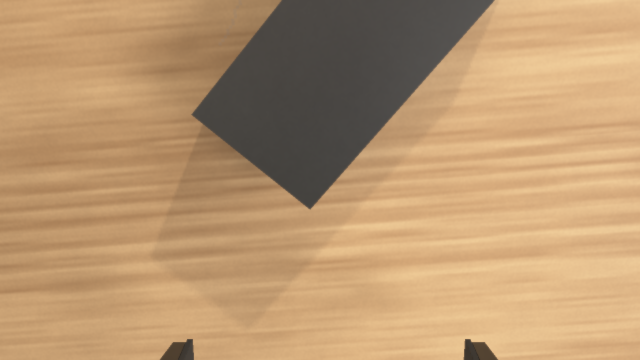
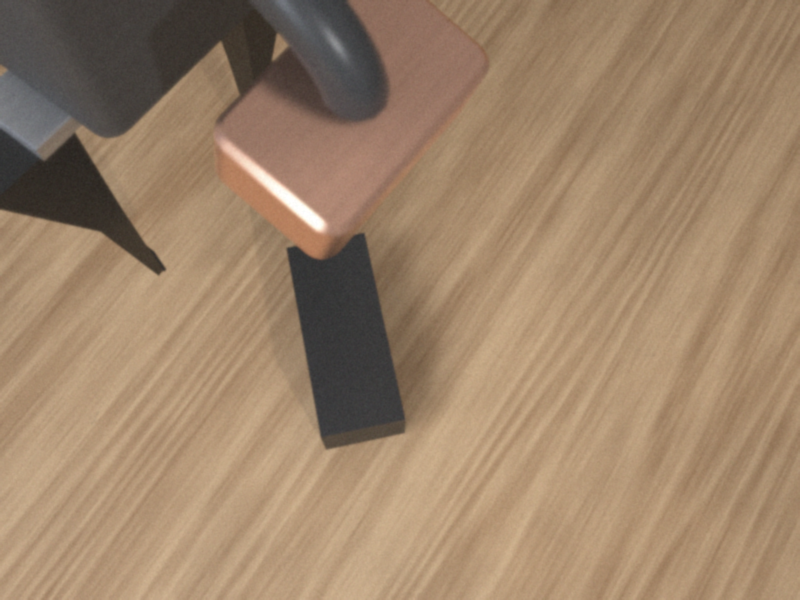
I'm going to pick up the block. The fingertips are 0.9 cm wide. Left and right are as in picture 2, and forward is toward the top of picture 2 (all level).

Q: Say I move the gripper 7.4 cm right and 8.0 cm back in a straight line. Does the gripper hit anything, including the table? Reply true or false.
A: true
